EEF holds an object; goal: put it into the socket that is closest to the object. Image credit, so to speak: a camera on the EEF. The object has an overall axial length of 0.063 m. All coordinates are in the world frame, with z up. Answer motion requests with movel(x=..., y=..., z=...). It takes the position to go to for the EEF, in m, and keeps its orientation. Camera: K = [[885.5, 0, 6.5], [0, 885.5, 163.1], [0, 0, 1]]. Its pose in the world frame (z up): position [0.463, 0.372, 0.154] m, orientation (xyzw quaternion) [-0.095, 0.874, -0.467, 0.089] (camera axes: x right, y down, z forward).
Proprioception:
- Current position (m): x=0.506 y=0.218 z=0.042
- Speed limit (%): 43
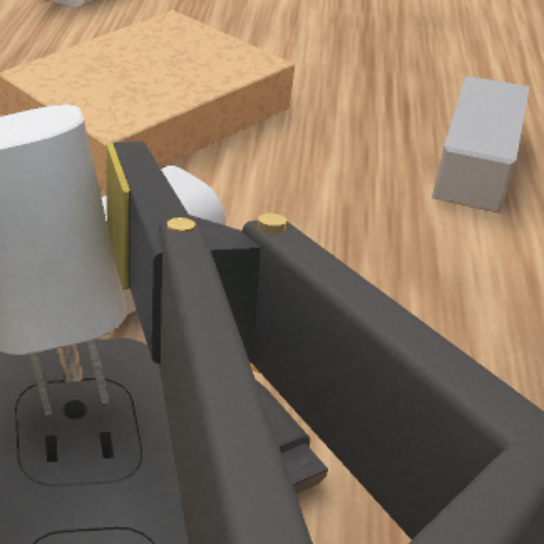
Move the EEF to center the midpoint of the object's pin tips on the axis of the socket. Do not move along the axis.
movel(x=0.506, y=0.219, z=0.042)
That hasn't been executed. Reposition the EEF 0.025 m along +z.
movel(x=0.506, y=0.218, z=0.067)
